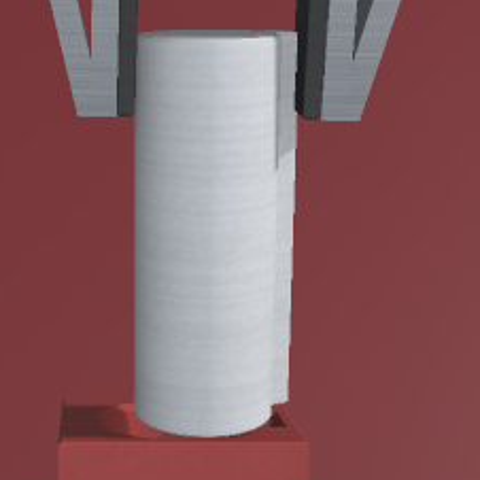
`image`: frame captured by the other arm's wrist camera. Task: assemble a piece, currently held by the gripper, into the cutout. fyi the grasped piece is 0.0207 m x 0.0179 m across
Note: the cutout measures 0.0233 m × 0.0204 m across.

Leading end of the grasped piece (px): (202, 412)
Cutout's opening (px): (176, 418)
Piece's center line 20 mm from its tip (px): (204, 265)
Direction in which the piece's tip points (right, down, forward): [0.01, 0.97, 0.25]
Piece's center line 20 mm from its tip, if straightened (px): (203, 261)
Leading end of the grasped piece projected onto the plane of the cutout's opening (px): (202, 422)
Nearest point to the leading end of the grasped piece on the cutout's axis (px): (176, 408)
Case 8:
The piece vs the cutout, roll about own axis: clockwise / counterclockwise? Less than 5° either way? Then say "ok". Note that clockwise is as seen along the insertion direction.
Counterclockwise
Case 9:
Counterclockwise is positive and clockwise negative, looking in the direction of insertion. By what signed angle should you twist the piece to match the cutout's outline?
-25°
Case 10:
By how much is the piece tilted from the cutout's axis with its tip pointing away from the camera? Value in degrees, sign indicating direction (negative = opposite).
8
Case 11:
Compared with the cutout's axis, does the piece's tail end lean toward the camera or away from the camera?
Toward
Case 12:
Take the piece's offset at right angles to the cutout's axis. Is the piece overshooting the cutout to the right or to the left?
right
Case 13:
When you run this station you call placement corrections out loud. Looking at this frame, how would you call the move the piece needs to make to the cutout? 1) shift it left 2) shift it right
1
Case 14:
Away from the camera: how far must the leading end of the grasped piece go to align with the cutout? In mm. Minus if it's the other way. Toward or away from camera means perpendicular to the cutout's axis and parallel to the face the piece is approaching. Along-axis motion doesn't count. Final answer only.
1.7
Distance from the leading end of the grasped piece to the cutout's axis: 3.8 mm
